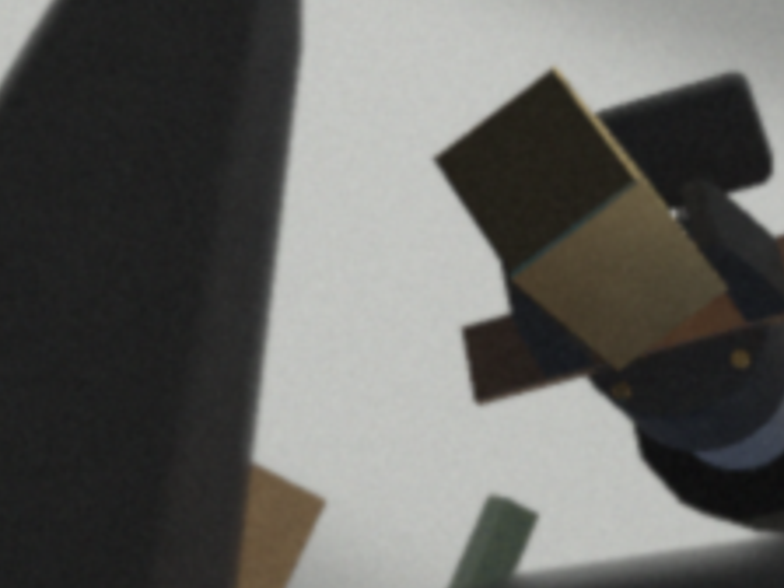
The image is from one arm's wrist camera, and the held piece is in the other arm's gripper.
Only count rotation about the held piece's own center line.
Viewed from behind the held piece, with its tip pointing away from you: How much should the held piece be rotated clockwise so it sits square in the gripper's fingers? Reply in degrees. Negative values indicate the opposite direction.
-21
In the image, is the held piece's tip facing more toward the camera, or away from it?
toward
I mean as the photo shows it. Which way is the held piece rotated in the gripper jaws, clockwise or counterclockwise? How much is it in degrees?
21° counterclockwise
